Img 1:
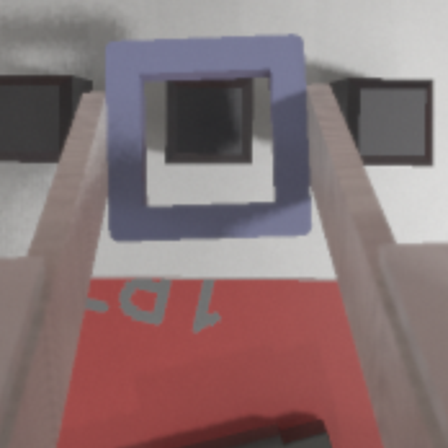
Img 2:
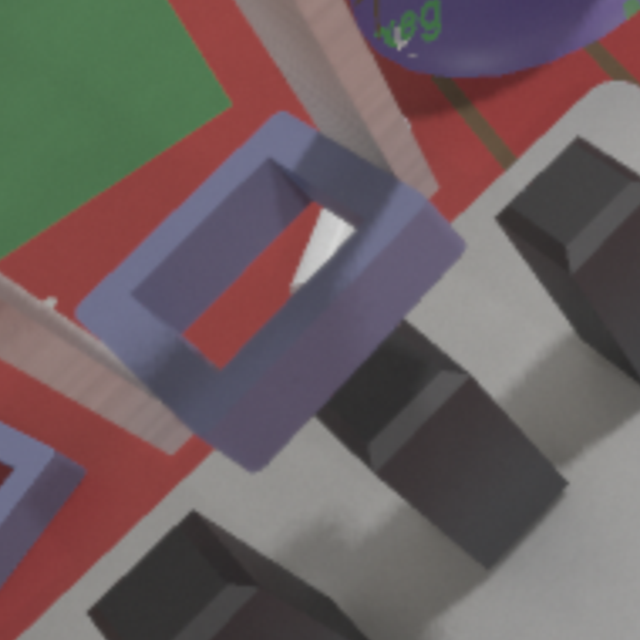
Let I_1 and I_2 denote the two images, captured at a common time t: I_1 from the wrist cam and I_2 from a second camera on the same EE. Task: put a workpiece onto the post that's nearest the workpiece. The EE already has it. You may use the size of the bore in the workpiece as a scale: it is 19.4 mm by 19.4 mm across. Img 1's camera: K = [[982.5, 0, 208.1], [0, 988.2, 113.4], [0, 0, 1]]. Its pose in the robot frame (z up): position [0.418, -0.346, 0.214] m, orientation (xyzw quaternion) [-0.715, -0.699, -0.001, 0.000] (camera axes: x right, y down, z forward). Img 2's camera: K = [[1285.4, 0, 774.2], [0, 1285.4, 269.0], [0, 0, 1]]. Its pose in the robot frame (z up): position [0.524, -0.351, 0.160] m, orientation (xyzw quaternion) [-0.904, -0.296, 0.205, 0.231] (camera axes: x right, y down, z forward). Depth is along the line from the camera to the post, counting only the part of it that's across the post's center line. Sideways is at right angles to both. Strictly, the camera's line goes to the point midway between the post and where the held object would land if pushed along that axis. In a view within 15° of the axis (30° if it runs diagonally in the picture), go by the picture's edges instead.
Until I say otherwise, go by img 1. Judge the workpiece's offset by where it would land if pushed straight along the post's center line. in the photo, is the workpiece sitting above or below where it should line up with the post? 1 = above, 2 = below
2
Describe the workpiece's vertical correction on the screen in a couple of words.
Move it up
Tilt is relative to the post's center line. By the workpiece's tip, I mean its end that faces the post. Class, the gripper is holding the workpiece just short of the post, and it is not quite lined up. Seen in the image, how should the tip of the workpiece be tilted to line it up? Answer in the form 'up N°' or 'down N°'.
up 7°
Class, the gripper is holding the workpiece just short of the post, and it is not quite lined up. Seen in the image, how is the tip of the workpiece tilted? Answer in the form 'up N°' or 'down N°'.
down 7°
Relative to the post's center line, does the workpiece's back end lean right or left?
left
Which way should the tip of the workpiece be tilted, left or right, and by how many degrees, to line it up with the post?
Left, 2 degrees
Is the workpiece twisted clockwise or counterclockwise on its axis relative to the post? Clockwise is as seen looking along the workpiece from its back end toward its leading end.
counterclockwise
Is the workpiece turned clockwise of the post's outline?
No.
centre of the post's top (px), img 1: [209, 120]
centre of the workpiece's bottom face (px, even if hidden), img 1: [208, 141]
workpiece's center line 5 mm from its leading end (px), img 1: [207, 138]
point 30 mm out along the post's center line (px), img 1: [209, 122]
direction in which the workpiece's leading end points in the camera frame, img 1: [0.03, 0.12, 0.99]
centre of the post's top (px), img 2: [377, 381]
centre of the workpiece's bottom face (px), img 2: [293, 300]
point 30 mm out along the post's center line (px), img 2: [229, 238]
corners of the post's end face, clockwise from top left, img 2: [313, 392], [385, 322], [441, 370], [368, 444]
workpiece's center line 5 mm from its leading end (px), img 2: [262, 273]
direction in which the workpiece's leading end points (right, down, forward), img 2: [0.34, 0.57, 0.75]
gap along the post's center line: 21.3 mm
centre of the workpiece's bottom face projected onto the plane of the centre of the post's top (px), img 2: [391, 395]
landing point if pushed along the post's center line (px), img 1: [208, 138]
